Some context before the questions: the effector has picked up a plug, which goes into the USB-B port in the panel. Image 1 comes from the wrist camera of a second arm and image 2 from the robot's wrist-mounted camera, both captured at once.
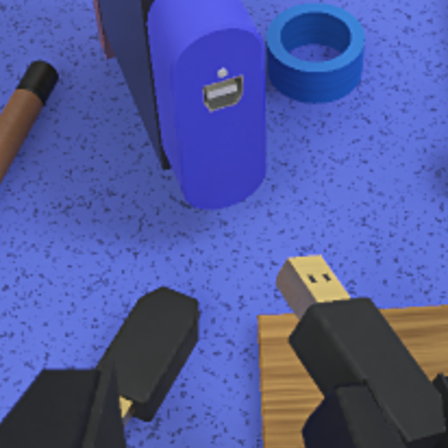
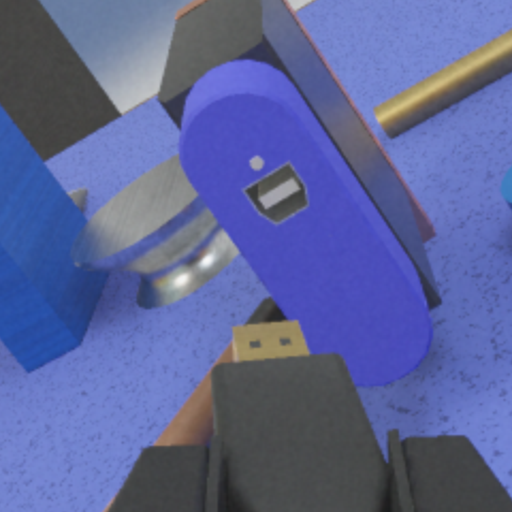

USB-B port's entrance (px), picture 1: [223, 94]
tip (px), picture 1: [294, 269]
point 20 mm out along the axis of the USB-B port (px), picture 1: [257, 163]
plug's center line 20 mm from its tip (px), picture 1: [351, 351]
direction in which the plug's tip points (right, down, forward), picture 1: [-0.49, -0.63, 0.61]
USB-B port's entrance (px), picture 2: [279, 195]
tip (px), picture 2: [266, 350]
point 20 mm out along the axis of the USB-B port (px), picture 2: [282, 249]
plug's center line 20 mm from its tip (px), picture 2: [288, 434]
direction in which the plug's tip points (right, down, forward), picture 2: [-0.11, -0.26, 0.96]
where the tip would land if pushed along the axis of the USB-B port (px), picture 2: [261, 201]
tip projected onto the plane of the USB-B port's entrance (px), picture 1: [210, 96]
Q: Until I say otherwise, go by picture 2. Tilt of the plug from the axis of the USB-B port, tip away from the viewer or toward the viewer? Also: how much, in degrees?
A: 3.8° away
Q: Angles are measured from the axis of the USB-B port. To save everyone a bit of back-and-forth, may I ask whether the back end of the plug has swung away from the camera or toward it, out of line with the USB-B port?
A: Toward
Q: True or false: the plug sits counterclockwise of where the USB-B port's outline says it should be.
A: False.
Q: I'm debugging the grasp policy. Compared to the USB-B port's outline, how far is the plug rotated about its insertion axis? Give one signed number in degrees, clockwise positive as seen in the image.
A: 30.3°
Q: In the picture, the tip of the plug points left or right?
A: left
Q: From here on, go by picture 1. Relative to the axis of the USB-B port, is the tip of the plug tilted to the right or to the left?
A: left
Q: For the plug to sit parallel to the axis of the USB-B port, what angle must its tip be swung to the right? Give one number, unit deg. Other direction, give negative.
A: 7.1
